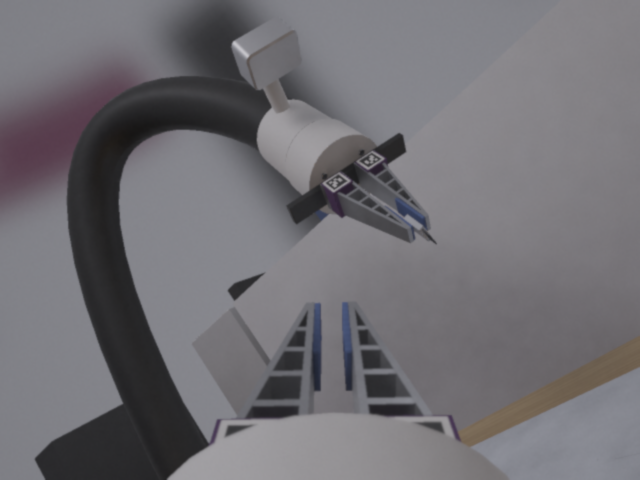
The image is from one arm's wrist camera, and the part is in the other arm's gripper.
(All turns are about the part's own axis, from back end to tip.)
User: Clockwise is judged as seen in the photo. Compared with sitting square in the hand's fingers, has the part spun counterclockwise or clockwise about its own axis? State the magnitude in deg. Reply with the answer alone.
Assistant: 19° counterclockwise
